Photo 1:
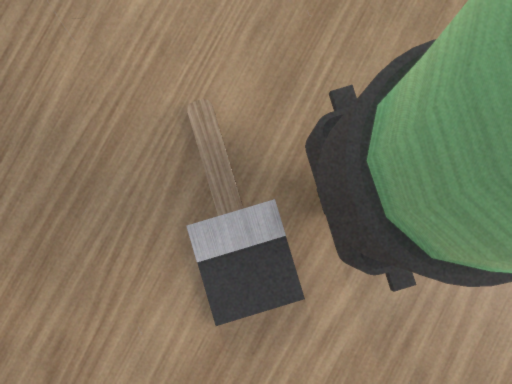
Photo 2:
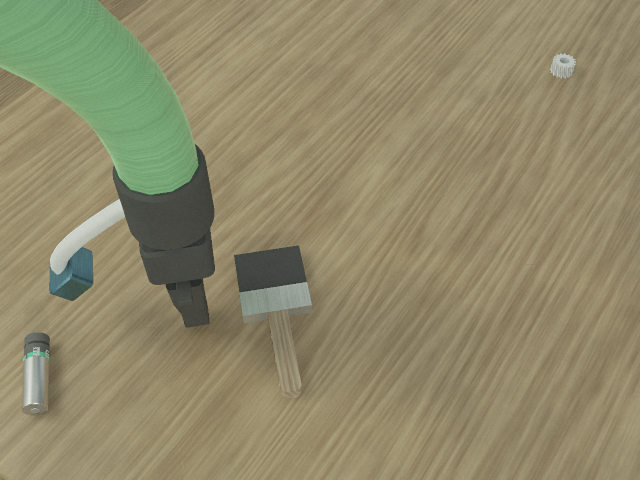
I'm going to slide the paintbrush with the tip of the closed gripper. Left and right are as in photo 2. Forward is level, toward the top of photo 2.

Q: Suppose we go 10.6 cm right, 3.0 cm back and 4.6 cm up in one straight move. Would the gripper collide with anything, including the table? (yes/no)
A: no
